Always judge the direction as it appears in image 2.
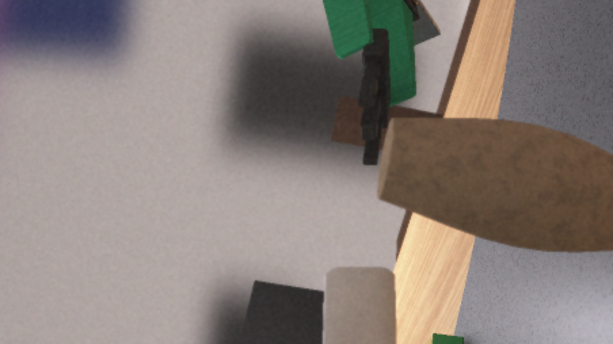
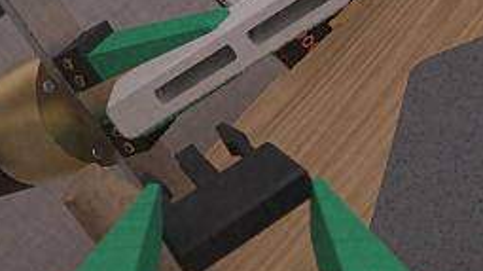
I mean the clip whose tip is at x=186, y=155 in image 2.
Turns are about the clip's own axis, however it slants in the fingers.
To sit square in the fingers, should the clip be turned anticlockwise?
no
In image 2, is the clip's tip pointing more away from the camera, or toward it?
away
